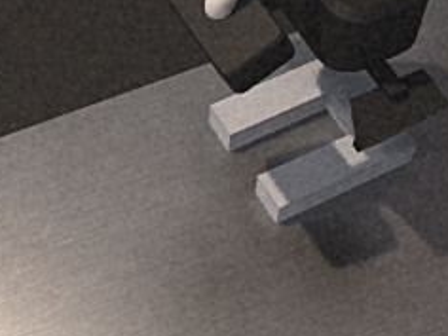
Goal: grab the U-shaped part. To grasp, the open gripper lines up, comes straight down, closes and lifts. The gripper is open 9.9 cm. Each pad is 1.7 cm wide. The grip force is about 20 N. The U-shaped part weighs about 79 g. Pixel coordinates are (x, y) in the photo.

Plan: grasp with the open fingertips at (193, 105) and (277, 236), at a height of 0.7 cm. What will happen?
It's held firmly, and lifts cleanly.
